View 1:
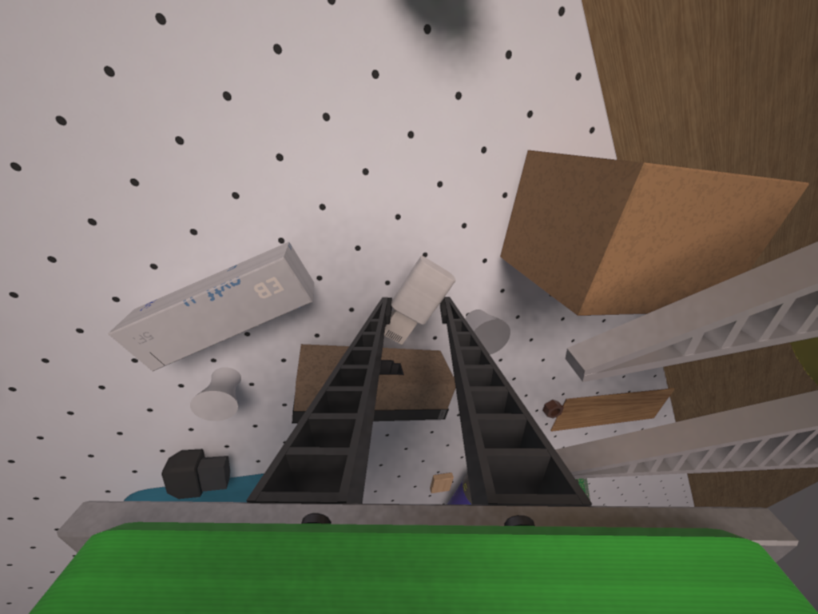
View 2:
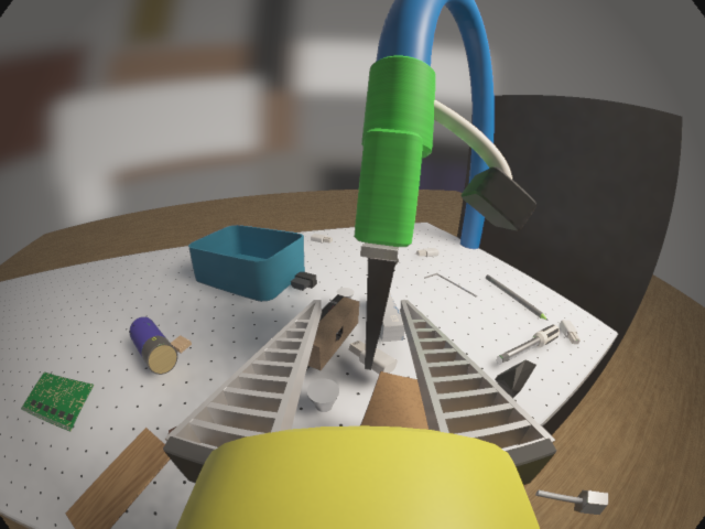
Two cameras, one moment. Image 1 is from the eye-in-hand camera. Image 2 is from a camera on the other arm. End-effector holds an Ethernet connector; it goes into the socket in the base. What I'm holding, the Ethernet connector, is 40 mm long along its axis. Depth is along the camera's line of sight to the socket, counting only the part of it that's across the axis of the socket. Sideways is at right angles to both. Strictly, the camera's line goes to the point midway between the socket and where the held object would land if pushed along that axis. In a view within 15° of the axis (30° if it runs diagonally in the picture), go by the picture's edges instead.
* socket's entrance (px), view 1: (388, 368)
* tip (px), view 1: (391, 336)
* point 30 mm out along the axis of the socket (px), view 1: (401, 316)
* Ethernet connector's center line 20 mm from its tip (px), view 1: (413, 304)
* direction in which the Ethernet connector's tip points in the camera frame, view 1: [-0.53, 0.78, 0.35]
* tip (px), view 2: (353, 344)
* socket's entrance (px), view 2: (339, 333)
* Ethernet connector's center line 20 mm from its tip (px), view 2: (370, 356)
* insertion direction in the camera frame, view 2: [-0.90, -0.22, 0.37]
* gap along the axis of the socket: 14.0 mm
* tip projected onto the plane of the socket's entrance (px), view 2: (339, 340)
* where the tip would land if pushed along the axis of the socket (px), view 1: (386, 358)
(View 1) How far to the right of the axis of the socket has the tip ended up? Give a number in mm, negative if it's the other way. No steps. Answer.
-2.2
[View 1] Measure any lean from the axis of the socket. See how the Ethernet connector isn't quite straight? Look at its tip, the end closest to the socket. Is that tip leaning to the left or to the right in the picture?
Left
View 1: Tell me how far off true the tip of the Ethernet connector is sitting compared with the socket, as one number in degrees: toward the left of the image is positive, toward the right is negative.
19°
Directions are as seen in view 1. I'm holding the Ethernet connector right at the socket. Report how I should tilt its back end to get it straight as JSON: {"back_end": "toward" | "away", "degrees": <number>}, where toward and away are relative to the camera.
{"back_end": "toward", "degrees": 5}
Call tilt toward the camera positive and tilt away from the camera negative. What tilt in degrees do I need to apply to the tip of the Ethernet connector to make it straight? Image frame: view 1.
-5°
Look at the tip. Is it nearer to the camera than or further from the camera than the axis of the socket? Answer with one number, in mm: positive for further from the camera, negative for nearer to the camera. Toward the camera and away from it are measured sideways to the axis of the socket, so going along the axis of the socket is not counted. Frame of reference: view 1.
7.1
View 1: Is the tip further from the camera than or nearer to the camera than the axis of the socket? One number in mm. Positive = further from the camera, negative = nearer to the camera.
7.1
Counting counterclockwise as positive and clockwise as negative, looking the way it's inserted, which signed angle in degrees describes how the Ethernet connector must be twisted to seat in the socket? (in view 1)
14°
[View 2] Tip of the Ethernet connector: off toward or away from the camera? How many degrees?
Away, 15°
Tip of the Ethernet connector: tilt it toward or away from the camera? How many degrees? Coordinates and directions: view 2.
Toward, 15°
